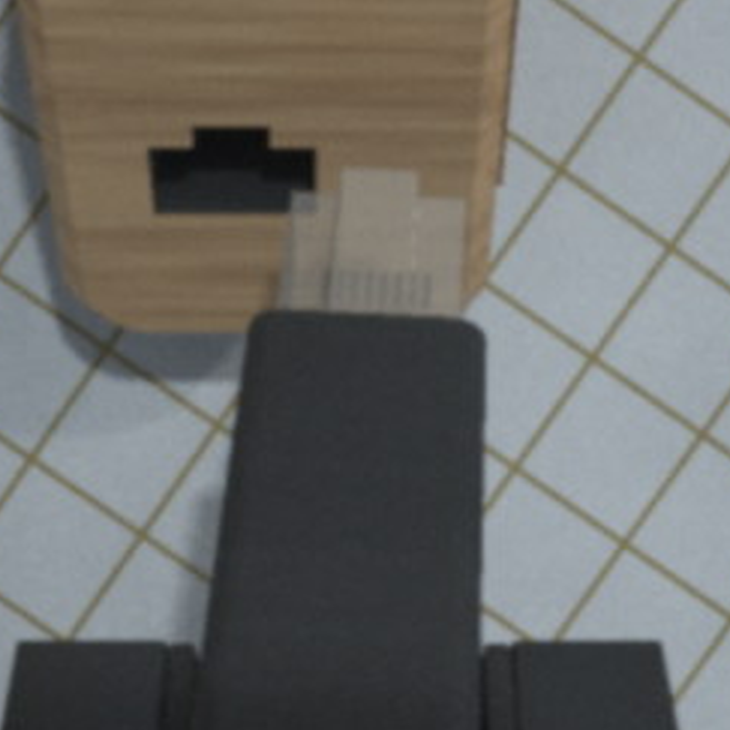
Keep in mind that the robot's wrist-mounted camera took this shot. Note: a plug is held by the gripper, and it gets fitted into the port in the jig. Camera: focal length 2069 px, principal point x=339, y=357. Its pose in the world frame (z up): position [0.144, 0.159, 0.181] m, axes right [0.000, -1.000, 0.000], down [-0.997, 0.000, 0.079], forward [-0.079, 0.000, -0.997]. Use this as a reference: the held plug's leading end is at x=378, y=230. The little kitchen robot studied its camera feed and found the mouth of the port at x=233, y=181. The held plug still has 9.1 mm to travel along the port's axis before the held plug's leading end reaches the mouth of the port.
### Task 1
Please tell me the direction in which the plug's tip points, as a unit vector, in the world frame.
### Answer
[0.62, -0.07, -0.78]
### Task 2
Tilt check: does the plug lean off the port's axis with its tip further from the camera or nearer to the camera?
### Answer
further
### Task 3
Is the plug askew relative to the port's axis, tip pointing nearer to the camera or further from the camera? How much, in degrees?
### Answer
9 deg further
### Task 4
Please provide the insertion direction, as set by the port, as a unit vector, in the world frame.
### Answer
[0.74, 0.00, -0.67]
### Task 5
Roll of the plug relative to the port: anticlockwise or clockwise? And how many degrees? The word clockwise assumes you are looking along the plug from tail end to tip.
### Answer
0 deg
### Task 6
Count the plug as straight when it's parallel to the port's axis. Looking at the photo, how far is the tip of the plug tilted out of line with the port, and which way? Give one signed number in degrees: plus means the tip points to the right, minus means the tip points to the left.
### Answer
4°
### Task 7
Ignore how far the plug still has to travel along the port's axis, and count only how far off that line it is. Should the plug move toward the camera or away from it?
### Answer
away
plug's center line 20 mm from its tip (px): x=361, y=438
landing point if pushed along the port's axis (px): x=377, y=134
